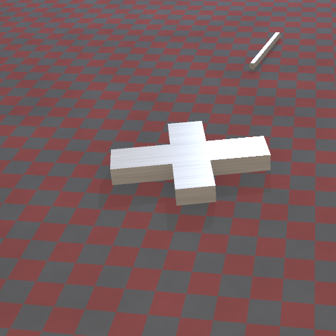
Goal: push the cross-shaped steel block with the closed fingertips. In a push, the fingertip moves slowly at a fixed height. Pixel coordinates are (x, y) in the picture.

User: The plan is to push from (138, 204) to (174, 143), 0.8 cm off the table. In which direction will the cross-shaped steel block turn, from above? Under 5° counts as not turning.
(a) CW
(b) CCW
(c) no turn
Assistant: a
